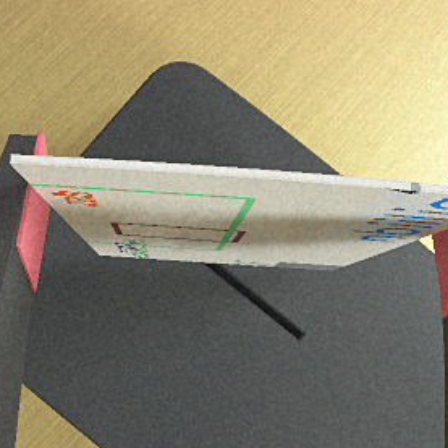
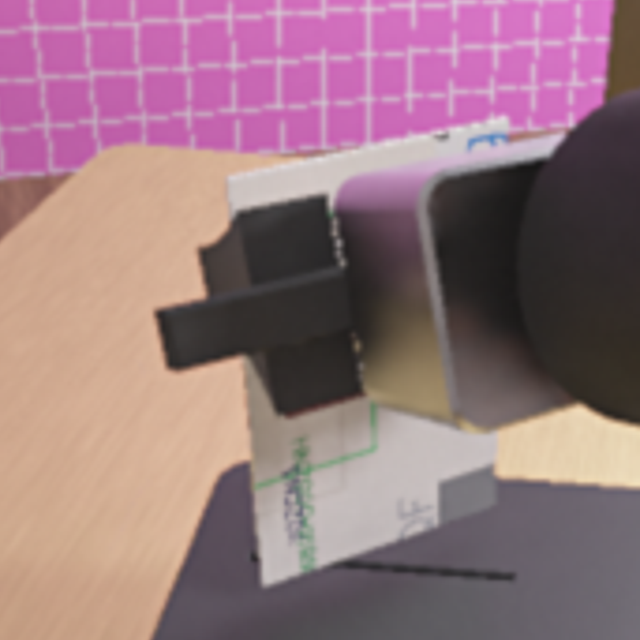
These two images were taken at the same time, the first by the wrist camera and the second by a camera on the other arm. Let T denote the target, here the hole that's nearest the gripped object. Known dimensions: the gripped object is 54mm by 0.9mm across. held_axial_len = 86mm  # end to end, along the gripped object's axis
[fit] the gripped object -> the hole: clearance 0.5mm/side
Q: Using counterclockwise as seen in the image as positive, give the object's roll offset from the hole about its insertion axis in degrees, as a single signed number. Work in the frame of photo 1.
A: 35
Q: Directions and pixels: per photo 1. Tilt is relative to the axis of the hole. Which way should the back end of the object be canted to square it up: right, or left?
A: It should be canted right.
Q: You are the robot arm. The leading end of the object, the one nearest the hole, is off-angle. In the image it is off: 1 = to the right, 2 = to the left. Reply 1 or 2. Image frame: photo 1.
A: 1
